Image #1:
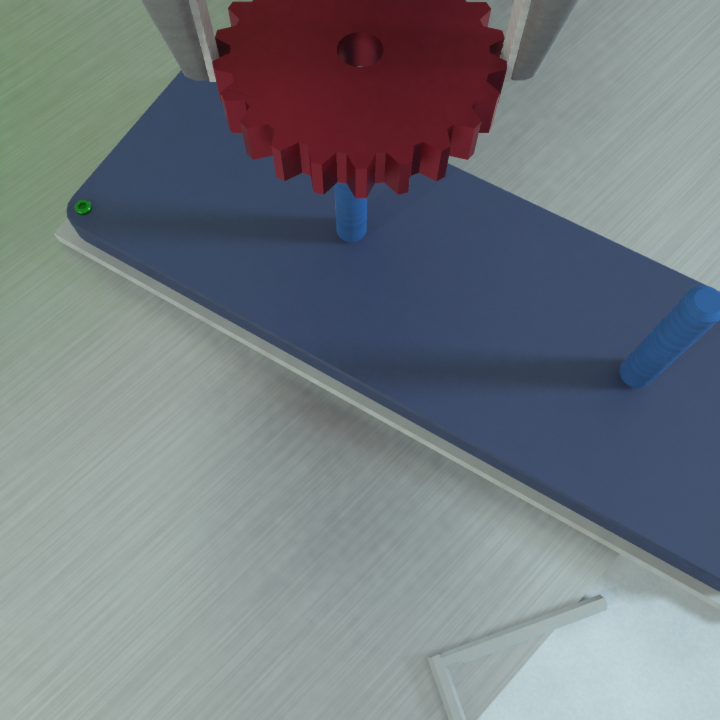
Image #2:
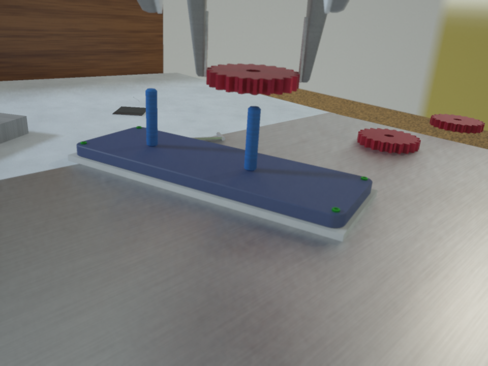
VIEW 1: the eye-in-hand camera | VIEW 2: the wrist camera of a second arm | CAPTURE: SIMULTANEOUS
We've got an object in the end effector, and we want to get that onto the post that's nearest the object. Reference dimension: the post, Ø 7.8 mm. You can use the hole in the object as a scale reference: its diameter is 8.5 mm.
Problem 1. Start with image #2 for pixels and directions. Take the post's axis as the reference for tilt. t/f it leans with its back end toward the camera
true
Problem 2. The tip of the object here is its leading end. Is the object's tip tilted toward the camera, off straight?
No.
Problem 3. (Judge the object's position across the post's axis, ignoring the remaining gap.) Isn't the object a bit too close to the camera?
Yes
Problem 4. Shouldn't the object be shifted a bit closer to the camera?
No
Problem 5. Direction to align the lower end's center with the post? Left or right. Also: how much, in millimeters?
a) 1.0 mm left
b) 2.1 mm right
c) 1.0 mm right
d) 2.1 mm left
b
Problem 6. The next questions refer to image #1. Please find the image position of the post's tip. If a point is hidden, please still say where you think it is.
(349, 129)
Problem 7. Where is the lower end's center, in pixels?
(359, 83)
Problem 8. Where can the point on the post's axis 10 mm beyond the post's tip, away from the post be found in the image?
(348, 95)
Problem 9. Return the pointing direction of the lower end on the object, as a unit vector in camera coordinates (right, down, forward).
[-0.01, 0.40, 0.92]
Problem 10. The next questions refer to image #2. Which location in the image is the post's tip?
(254, 106)
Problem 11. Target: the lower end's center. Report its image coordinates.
(252, 85)
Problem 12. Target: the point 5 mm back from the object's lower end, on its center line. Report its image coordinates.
(252, 76)
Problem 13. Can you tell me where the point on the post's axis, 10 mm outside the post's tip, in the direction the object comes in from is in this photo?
(255, 89)
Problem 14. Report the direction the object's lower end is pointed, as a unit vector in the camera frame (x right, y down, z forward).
[-0.05, 0.92, 0.39]
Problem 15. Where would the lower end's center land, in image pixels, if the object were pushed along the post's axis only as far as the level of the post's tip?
(250, 106)
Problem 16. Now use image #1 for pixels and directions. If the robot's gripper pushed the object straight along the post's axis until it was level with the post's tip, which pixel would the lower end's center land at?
(359, 127)
